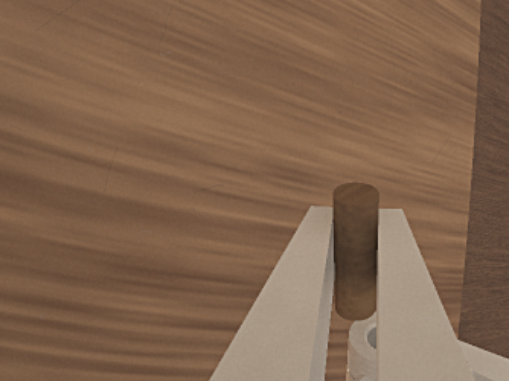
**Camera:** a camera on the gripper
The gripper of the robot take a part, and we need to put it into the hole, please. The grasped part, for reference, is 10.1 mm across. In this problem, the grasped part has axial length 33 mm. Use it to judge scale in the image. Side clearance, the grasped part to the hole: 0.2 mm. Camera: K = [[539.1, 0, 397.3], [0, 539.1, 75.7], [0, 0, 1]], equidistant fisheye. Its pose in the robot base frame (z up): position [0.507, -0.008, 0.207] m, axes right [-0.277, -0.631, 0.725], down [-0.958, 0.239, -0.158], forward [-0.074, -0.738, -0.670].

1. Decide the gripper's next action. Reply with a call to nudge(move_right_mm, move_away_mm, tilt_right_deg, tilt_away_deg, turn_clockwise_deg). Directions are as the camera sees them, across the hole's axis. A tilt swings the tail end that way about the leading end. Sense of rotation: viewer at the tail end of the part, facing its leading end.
nudge(8.7, 2.9, 3, -1, 0)
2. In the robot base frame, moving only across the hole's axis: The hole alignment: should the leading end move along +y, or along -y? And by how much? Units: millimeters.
7.6 mm -y
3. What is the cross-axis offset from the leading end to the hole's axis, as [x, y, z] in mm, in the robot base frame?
[-2.6, -7.6, 4.5]
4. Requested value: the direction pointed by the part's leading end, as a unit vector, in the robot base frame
[-0.92, 0.03, -0.38]
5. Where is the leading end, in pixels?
[355, 307]
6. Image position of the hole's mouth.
[386, 336]
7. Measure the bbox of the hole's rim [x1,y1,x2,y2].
[367, 322, 406, 350]
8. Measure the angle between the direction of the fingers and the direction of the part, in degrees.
90
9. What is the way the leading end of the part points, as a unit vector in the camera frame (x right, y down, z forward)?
[-0.04, 0.95, 0.30]
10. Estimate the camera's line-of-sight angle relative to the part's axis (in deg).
48
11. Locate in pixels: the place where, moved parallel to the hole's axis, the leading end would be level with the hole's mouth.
[353, 340]
